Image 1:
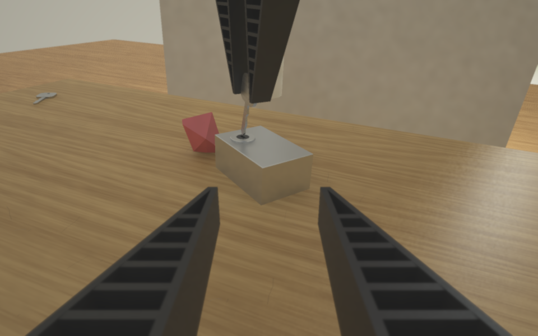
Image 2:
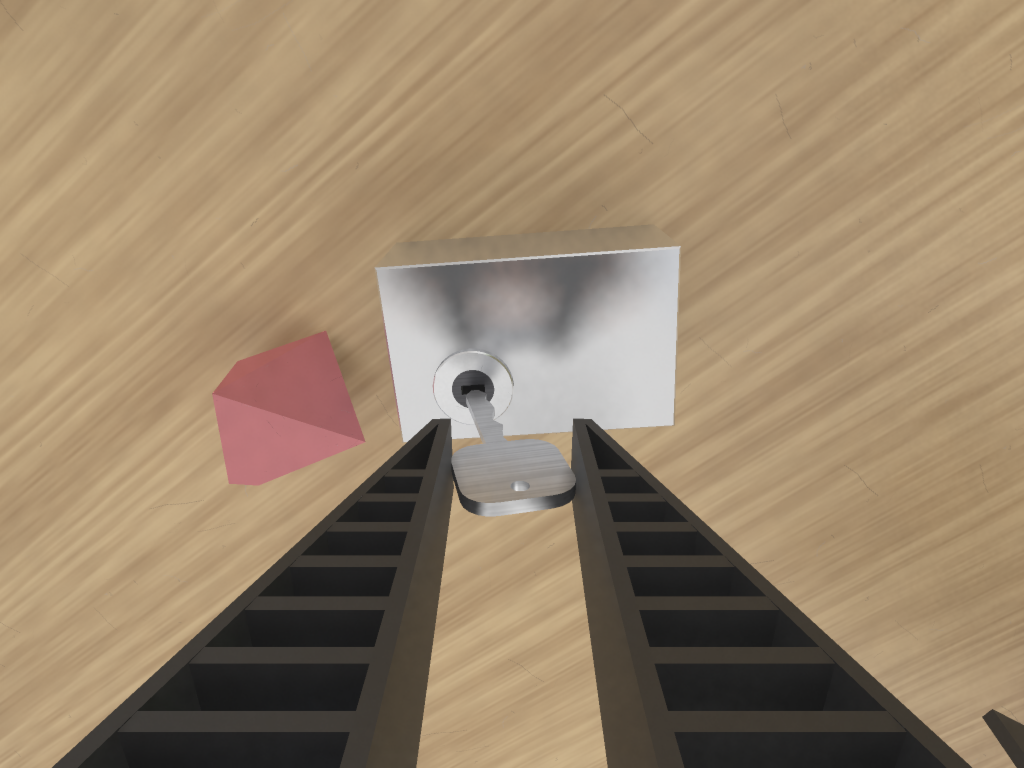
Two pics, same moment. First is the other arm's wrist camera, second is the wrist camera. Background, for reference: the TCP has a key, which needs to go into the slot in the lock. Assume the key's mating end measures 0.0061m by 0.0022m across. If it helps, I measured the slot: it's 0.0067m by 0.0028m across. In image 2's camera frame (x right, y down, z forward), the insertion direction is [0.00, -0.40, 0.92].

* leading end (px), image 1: [243, 134]
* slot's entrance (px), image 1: [242, 136]
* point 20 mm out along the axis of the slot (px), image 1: [243, 116]
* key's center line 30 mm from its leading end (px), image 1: [247, 105]
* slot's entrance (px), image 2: [473, 389]
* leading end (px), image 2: [474, 393]
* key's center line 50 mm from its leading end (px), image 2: [517, 486]
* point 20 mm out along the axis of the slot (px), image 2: [468, 421]
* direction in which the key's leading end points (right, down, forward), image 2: [-0.23, -0.38, 0.90]
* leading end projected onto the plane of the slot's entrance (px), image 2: [475, 389]
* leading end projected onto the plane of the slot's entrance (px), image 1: [243, 137]
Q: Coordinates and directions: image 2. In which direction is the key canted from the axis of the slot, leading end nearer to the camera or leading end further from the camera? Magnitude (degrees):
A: further, 3°
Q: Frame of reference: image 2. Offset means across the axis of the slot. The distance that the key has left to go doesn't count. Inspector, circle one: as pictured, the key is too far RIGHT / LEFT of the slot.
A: Right
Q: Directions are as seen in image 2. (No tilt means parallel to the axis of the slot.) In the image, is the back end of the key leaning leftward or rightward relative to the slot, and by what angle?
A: Rightward, 13°
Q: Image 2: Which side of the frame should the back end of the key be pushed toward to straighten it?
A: Left
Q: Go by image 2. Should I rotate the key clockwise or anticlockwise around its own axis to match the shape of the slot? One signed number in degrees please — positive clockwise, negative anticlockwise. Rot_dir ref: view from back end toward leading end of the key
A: -4
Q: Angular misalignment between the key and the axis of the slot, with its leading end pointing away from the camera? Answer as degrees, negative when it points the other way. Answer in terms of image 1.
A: 12
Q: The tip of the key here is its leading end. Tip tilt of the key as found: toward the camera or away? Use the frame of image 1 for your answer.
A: As found, the tip is tilted 12° away from the camera.
